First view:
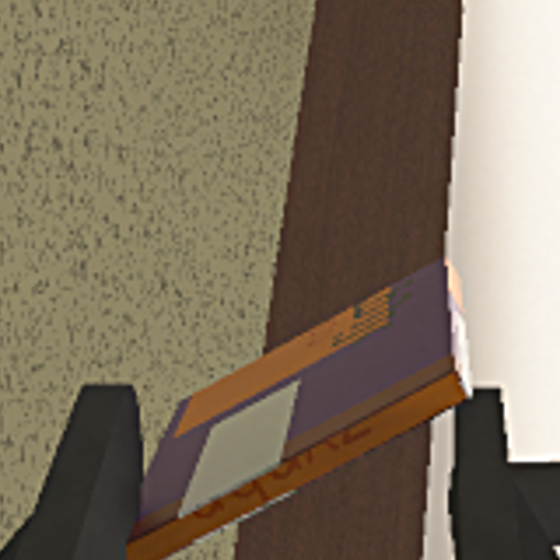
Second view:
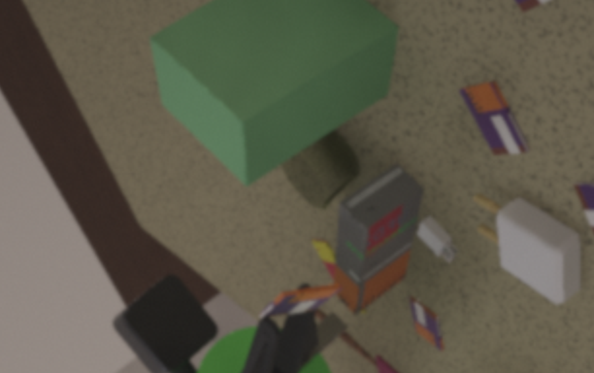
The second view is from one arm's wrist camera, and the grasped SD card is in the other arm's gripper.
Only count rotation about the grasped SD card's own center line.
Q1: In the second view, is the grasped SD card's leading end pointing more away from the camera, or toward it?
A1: Toward
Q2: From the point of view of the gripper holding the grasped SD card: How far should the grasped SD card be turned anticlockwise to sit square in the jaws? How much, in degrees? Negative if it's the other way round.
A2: -29
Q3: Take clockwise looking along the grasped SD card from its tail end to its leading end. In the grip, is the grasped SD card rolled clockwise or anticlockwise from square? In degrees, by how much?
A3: 29° anticlockwise
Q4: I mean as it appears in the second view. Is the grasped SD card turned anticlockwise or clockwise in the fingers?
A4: Clockwise
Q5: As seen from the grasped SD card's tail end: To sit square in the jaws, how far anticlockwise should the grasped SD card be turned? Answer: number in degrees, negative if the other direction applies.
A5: -29
